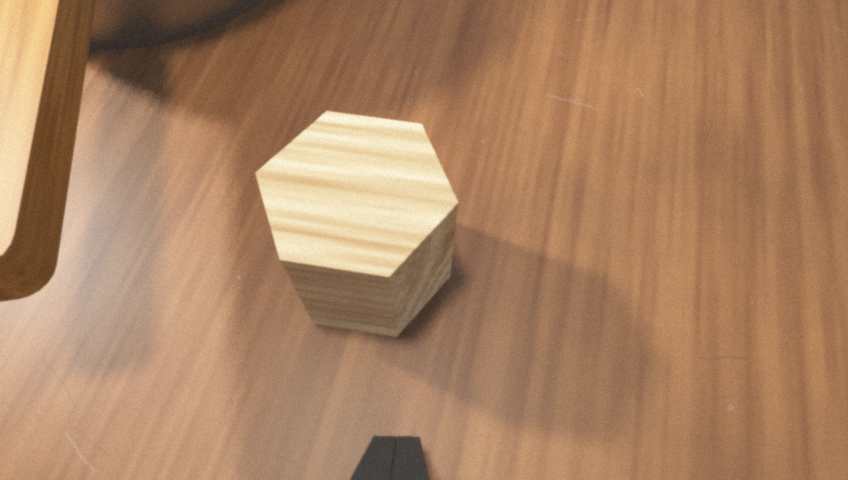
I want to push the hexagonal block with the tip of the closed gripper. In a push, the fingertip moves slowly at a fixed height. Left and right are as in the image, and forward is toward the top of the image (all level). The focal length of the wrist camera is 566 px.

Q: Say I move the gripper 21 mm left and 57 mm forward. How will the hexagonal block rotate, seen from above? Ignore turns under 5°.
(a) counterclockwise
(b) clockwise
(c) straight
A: b
